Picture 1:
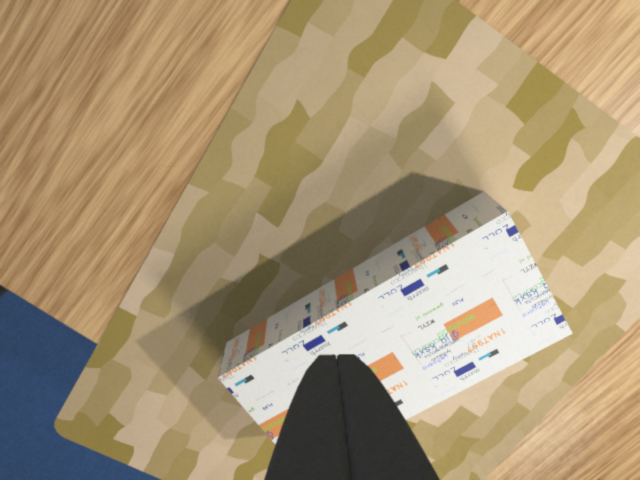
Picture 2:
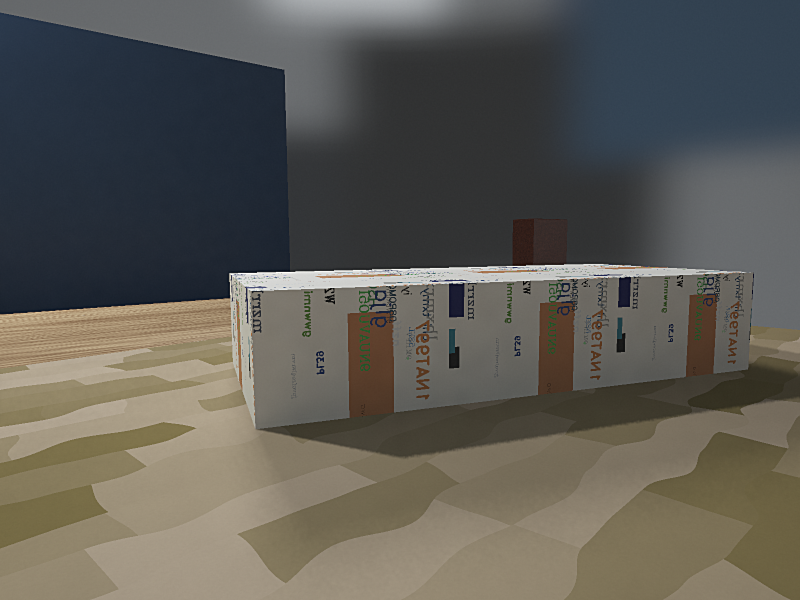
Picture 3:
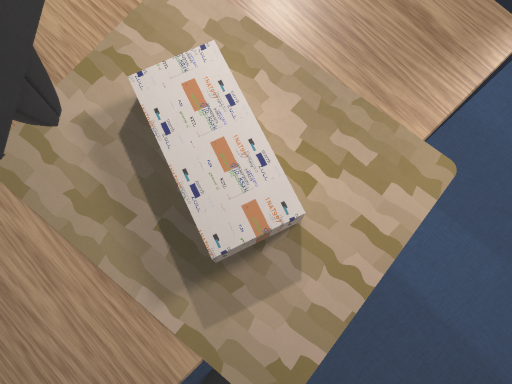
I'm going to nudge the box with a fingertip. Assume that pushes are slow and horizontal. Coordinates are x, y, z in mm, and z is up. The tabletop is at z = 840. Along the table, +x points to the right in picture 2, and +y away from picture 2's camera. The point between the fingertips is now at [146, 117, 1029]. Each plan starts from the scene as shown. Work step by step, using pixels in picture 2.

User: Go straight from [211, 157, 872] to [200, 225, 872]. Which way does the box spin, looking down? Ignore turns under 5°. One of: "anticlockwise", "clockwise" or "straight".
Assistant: Center of mass: [481, 320]
Path: [766, 314] to [651, 295]
Looking along the push, its line passes 83 mm right of the center of mass.
Pushing on the right turns it counterclockwise.
Answer: anticlockwise

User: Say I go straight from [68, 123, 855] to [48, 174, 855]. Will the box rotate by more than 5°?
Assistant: Center of mass: [481, 320]
Path: [360, 390] to [320, 355]
Looking along the push, its line passes 80 mm left of the center of mass.
Pushing on the left turns it clockwise.
Answer: Yes

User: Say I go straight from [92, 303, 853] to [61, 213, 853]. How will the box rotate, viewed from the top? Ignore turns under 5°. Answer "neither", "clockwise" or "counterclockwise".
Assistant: Center of mass: [481, 320]
Path: [420, 315] to [360, 341]
Looking along the push, its line passes 52 mm right of the center of mass.
Pushing on the right turns it counterclockwise.
Answer: counterclockwise

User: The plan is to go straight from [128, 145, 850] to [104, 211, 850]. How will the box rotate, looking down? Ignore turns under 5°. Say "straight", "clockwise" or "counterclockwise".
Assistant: Center of mass: [481, 320]
Path: [543, 386] to [453, 349]
Looking along the push, its line passes 15 mm left of the center of mass.
Pushing on the left turns it clockwise.
Answer: clockwise
